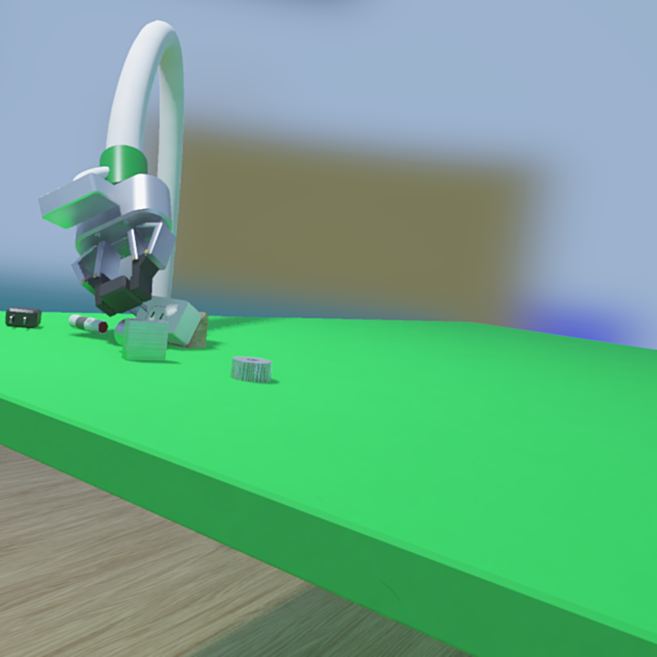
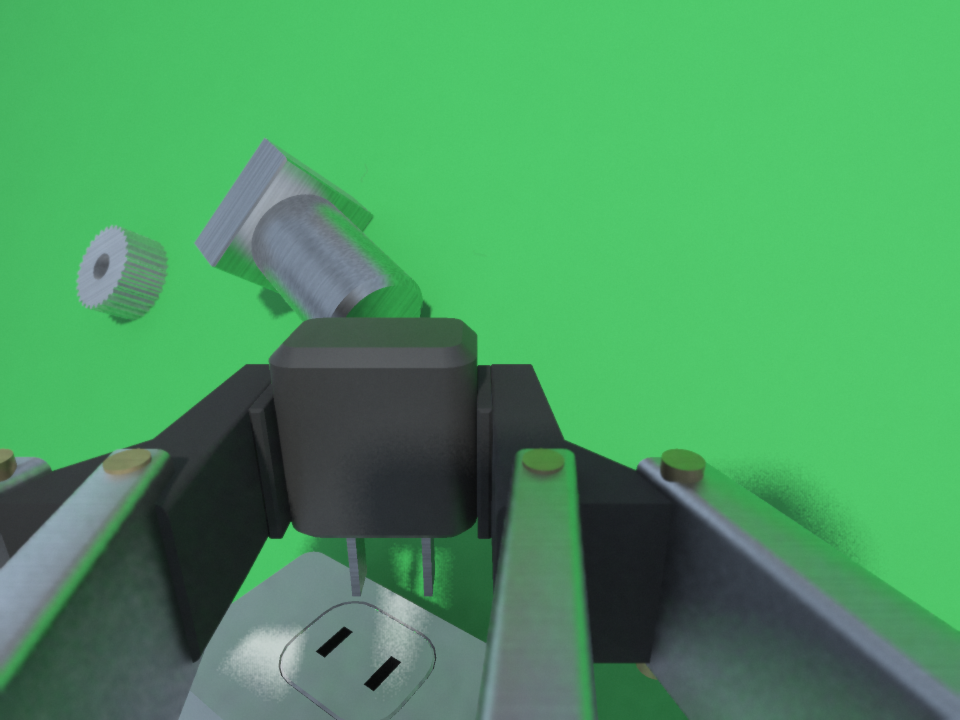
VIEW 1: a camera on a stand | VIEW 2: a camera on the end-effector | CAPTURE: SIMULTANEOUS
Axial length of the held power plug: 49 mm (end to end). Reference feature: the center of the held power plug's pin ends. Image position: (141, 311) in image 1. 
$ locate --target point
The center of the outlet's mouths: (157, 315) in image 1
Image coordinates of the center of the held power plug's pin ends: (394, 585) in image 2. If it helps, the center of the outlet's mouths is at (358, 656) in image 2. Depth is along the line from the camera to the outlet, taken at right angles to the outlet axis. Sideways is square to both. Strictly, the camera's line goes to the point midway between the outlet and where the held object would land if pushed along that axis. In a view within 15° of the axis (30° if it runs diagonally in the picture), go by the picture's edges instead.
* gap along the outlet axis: 15.6 mm
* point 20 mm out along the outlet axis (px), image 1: (145, 305)
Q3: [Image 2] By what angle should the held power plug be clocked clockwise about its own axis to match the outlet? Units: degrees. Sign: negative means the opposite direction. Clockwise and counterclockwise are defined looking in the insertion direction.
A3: 34
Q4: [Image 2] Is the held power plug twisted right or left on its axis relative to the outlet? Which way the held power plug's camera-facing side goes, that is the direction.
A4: right
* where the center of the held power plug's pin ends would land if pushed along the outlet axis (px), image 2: (399, 649)
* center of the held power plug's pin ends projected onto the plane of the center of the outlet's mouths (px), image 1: (150, 319)
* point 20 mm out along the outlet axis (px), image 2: (349, 572)
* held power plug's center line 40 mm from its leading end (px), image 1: (116, 290)
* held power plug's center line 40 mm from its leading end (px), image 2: (381, 383)
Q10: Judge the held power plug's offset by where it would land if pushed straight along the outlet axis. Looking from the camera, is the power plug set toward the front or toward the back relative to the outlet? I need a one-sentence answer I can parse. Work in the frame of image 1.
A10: It is set toward the back.
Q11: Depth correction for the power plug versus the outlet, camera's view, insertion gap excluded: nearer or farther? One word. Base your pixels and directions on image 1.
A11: nearer
